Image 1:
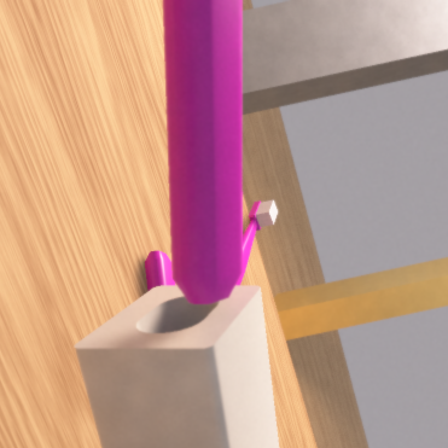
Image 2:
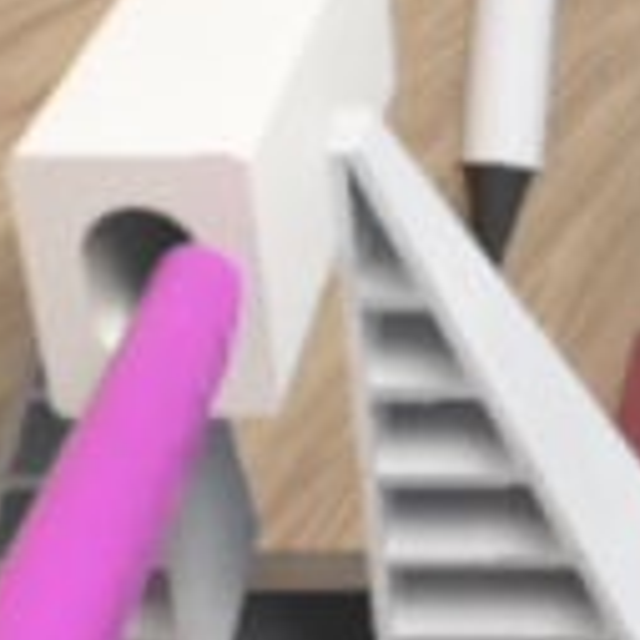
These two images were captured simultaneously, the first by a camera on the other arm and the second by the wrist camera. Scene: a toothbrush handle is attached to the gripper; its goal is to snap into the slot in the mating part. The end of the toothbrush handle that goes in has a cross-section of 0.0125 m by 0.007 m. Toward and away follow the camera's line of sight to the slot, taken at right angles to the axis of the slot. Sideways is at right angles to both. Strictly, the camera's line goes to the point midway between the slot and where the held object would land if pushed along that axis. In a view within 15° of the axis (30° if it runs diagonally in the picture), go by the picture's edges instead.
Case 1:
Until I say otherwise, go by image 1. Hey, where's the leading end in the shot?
[209, 298]

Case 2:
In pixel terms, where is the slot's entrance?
[179, 312]

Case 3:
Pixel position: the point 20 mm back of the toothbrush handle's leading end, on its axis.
[207, 170]

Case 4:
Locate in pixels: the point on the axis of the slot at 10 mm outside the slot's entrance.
[169, 252]

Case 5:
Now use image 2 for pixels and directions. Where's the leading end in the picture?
[201, 299]

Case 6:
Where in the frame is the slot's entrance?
[147, 289]

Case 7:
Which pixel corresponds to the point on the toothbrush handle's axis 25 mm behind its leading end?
[142, 429]

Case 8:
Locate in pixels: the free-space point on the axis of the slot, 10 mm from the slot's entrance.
[116, 352]

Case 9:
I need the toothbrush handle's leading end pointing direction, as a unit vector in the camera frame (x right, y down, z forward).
[-0.08, -0.37, 0.93]

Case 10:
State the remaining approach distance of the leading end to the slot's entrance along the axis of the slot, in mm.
2.2 mm

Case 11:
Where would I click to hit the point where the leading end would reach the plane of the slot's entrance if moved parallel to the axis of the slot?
[207, 285]

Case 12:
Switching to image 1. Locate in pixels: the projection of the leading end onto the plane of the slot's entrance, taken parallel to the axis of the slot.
[211, 311]

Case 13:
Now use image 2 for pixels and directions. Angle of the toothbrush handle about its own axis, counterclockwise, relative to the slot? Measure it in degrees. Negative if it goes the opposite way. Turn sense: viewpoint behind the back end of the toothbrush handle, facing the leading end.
-15

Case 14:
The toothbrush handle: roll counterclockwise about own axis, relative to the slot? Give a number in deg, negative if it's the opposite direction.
-15

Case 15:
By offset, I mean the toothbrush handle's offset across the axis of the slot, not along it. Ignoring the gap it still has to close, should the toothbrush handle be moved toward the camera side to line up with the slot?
No

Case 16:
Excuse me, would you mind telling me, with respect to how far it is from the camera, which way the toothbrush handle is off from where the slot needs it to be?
Too near the camera

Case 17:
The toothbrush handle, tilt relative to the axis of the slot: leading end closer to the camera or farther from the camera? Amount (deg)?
9° farther

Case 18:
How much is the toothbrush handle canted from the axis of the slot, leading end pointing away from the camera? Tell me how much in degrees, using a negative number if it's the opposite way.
9

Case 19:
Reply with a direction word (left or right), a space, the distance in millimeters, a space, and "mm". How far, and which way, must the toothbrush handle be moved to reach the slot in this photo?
left 4.2 mm

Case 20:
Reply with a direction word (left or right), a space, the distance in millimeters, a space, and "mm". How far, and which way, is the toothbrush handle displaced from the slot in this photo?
right 4.2 mm
